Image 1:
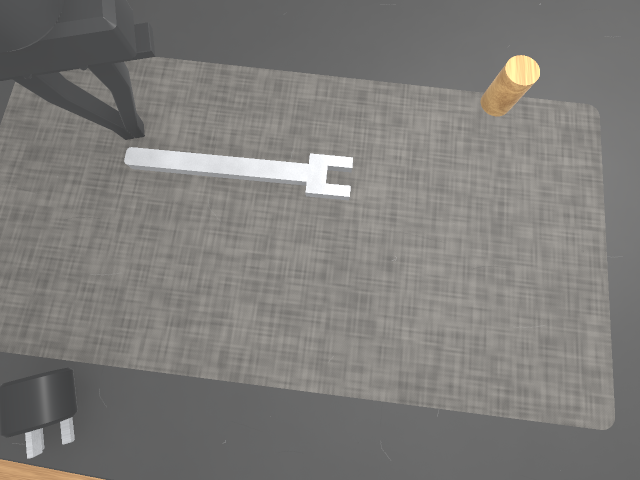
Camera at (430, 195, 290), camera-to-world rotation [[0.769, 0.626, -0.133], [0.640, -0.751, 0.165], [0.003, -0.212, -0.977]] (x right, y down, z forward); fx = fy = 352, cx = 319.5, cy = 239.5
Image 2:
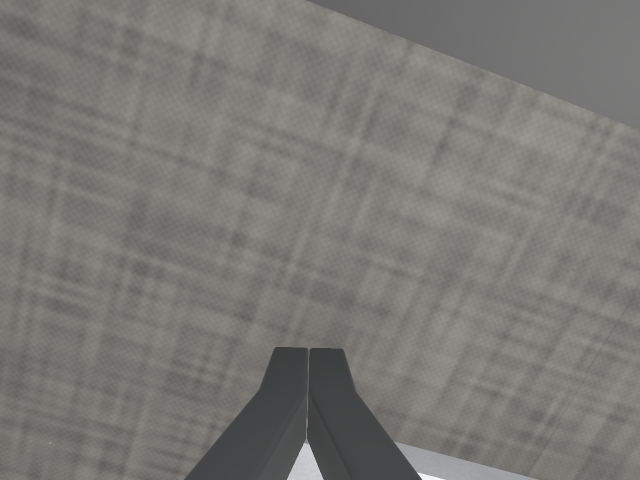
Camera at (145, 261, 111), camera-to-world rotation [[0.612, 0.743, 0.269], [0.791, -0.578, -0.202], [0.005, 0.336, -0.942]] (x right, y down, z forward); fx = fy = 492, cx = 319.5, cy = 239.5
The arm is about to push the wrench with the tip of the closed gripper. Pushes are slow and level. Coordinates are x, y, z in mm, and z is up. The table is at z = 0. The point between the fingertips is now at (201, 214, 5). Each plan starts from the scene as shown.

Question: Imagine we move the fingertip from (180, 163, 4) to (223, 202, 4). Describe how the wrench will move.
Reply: It slides along with almost no turn.

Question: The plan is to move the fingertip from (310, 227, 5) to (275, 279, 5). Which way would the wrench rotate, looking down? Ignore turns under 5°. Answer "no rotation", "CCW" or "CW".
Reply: CW

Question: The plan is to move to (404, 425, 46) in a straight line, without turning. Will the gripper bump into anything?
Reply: No

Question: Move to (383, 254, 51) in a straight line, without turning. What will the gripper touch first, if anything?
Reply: Nothing

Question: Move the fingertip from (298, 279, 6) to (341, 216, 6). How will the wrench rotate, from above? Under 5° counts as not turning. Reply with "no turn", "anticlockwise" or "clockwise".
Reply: clockwise

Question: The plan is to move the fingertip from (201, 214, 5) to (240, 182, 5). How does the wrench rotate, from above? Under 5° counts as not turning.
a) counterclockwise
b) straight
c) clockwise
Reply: a
